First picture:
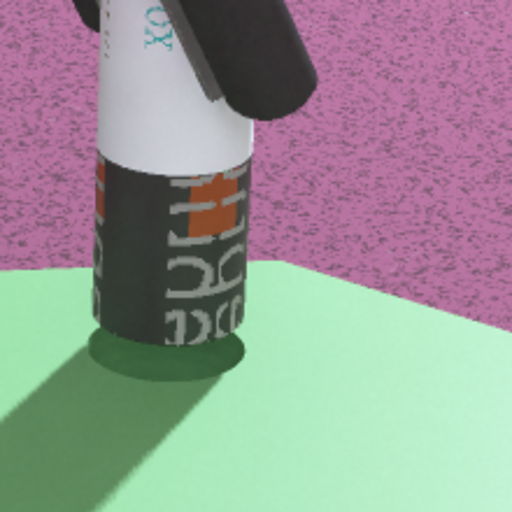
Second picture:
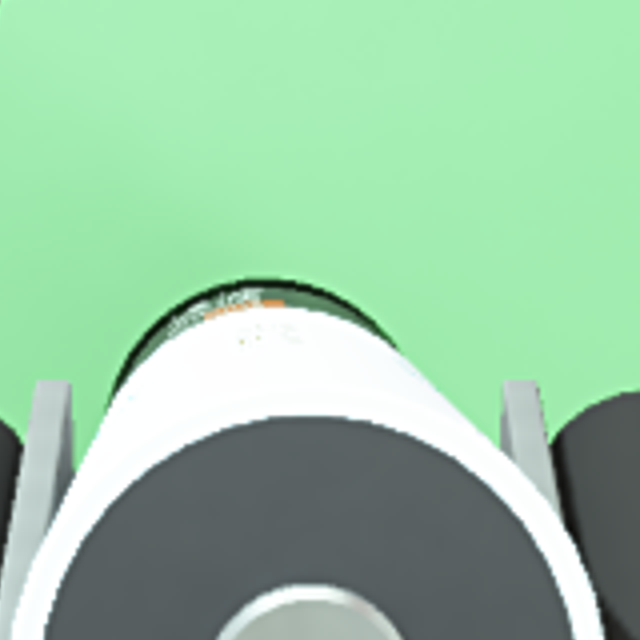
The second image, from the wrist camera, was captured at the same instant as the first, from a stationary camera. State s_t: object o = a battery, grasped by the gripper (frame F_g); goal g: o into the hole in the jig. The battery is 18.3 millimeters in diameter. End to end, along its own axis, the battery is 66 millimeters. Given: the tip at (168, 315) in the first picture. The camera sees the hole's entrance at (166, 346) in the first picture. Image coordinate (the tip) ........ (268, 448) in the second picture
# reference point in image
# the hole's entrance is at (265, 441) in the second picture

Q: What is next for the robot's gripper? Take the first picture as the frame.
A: It's lined up and straight, so push it straight in.
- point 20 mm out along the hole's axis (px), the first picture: (172, 194)
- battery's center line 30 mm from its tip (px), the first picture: (177, 81)
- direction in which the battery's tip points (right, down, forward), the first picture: [-0.06, 0.92, 0.39]
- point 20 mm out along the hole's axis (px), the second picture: (274, 484)
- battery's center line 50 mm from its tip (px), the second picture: (294, 602)
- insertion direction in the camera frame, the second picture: [-0.03, 0.09, 1.00]
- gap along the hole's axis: 4 mm
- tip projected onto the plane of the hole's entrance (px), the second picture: (266, 440)
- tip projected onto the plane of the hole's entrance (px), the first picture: (166, 347)

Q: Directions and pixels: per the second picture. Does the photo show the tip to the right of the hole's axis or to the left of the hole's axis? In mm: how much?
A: 0 mm
